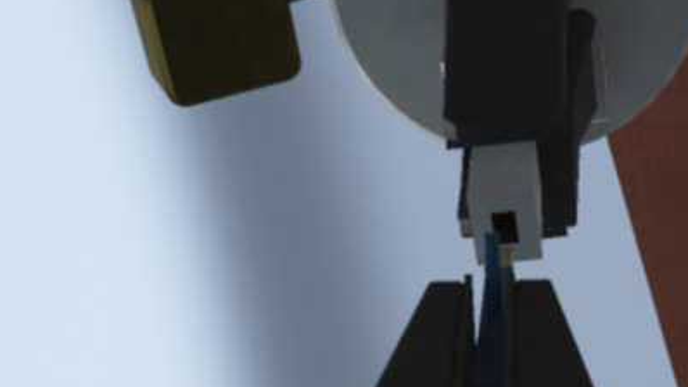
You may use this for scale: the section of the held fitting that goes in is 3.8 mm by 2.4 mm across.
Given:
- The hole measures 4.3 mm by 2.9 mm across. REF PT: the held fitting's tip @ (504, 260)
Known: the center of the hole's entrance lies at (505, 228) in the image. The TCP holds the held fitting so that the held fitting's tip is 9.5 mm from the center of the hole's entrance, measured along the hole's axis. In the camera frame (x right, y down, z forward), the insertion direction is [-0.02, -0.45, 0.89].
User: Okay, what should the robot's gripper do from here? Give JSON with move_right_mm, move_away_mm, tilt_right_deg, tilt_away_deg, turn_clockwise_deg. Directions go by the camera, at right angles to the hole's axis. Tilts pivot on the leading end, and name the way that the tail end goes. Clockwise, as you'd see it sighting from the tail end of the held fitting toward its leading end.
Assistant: {"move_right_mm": 0.0, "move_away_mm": 0.1, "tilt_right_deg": 1, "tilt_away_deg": 2, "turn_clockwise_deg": -5}
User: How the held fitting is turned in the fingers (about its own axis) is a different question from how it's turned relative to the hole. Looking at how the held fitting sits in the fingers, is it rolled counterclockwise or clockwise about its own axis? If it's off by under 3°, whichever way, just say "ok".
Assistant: ok
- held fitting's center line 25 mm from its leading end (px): (494, 363)
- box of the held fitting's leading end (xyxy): [493, 246, 514, 275]
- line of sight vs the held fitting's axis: 25°
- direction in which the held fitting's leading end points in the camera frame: [0.00, -0.43, 0.90]
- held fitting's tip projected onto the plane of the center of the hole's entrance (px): (505, 227)
